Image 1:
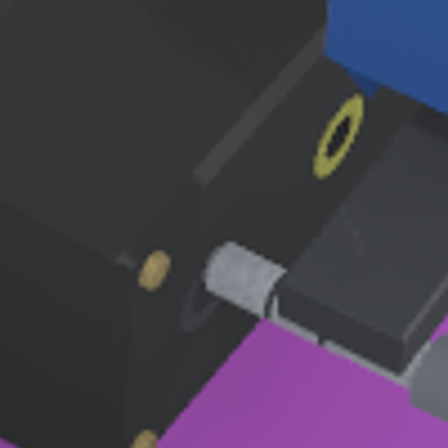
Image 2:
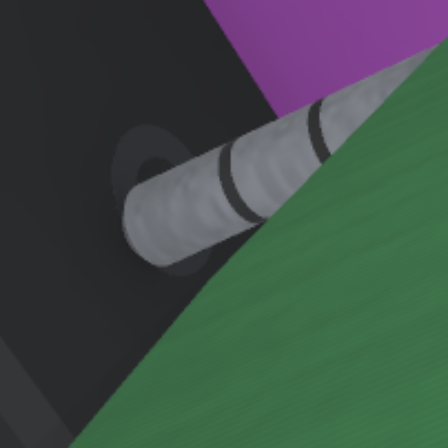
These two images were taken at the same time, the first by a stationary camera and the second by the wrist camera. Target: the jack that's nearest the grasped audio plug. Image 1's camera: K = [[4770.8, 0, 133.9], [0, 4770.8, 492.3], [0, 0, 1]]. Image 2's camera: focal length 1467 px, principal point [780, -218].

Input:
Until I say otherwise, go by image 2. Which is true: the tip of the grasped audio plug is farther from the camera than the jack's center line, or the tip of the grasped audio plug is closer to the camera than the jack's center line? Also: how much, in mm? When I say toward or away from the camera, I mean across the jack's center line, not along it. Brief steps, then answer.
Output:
Image 2: tip at [143, 229], jack at [165, 199]
Image 1: tip at [213, 263], jack at [208, 287]
Let g be the gap along the axis, d the offset away from image 2's camera, and s the offset downward in image 2
s ≈ 1.4 mm
In image 2 it looks -2.1 mm out along the axis: 0.85 g + 0.53 d = -2.1
In image 1 it looks -2.8 mm across the axis (down is positive): 0.83 d + 0.56 s = -2.8
Solving: g = 0.2 mm, d = -4.3 mm
Answer: 4.3 mm closer
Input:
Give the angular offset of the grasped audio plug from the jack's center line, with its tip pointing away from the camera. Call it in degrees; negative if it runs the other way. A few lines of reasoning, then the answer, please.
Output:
Tip at [143, 229]
10 mm back along its center line: [258, 176]
If it were straight, that would be at [261, 177]
The difference has a component of 2.3 px closer to the camera
At about 7.14 px/mm, that's 2.3 / 7.14 = 0.3 mm
Its tail end leans asin(0.3 / 10) = 2° that way, so its tip points farther from the camera
Answer: 2
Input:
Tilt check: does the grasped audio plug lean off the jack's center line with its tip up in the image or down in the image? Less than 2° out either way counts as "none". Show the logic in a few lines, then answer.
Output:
Tip at [143, 229]
10 mm back along its center line: [258, 176]
If it were straight, that would be at [261, 177]
The difference has a component of 2.5 px up in the image
At about 13.68 px/mm, that's 2.5 / 13.68 = 0.2 mm
Its tail end leans asin(0.2 / 10) = 1° that way, so its tip points down in the image
Answer: none
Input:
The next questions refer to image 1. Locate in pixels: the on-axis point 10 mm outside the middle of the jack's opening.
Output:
[278, 325]
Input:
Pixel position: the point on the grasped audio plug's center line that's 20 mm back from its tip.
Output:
[356, 333]
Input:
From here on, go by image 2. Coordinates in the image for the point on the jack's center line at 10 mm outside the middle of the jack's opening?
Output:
[278, 149]
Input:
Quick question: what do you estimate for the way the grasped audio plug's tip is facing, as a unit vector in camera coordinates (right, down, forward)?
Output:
[-0.89, 0.43, 0.12]
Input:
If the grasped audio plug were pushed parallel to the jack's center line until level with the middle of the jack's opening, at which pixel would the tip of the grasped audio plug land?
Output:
[140, 230]
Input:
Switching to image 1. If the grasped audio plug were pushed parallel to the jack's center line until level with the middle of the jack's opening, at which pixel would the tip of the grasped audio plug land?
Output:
[211, 262]
